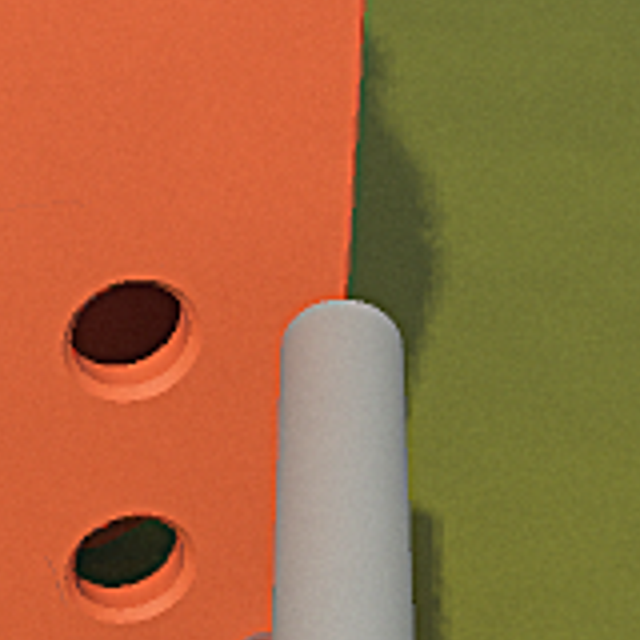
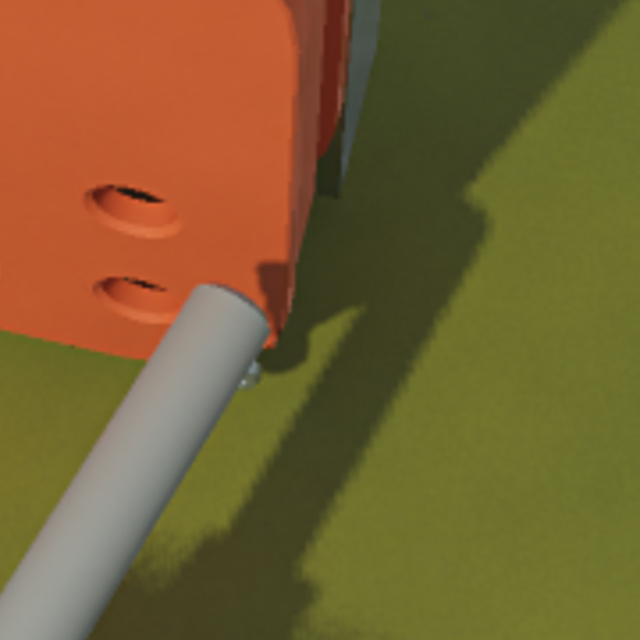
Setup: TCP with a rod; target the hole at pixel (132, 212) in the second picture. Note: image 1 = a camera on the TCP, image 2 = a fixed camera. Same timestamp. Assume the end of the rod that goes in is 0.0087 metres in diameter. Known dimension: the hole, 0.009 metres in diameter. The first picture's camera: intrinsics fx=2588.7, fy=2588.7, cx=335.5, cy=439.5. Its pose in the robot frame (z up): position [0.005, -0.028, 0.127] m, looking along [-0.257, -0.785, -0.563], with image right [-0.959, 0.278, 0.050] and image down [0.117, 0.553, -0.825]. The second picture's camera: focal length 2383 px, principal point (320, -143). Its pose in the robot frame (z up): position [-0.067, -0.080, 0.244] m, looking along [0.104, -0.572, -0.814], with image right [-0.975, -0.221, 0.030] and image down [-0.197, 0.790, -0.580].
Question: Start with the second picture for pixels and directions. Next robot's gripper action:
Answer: Swing the rod's tail end 16° right and 3° towards the camera, pivoting on its tip. Move the rod 12.6 mm left and 5.4 mm away from the camera. Then guide it straight in.
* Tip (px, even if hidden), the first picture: (341, 343)
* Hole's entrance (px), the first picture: (132, 341)
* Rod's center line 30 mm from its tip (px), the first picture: (342, 609)
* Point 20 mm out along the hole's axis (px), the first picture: (197, 496)
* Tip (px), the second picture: (237, 304)
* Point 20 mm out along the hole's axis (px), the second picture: (77, 392)
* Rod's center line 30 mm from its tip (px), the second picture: (73, 568)
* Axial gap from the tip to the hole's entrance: 9.0 mm
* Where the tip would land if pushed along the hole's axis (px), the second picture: (258, 223)
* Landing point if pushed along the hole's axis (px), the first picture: (307, 280)
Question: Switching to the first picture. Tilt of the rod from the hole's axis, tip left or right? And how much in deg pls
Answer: Right, 15°
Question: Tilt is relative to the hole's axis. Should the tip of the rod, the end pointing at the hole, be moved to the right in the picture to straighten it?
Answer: No
